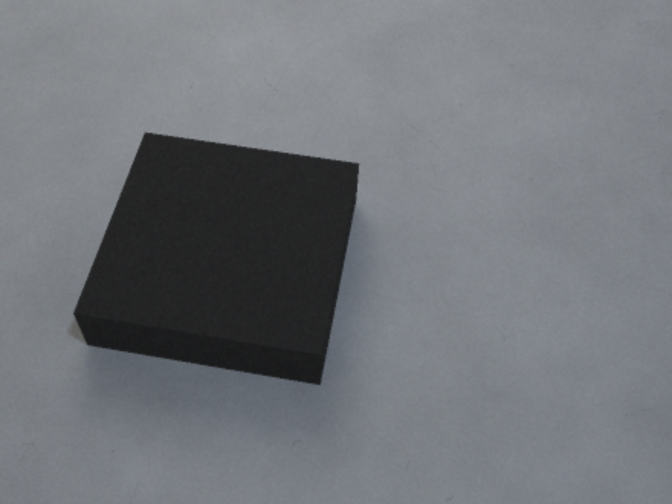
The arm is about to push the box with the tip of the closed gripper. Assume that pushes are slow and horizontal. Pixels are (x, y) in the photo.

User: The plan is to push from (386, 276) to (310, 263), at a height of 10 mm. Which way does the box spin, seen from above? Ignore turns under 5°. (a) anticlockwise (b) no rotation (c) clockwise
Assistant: b
